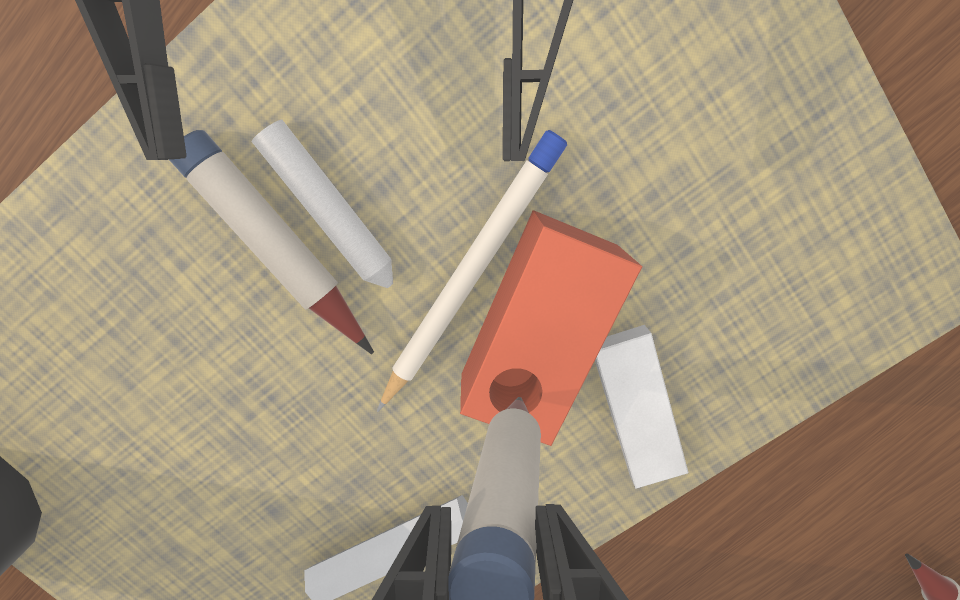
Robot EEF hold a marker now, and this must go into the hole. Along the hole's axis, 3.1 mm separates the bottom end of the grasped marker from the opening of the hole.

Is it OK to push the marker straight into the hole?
No. Tilt the marker's tail end 7° right and 9° to the far side, pivoting on its leading end. Shift the marker 0.13 cm to the near side. Then guide it straight in.
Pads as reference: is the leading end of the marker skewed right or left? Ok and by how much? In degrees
8° right
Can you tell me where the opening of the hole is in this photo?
(515, 392)
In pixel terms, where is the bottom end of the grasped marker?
(519, 399)
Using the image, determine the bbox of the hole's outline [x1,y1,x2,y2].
[489, 368, 542, 416]
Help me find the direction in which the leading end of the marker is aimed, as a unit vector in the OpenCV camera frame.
[0.12, -0.18, 0.98]
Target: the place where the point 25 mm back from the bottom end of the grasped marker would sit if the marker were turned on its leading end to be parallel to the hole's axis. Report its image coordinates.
(525, 433)
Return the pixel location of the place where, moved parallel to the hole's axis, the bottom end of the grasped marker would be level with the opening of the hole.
(518, 395)
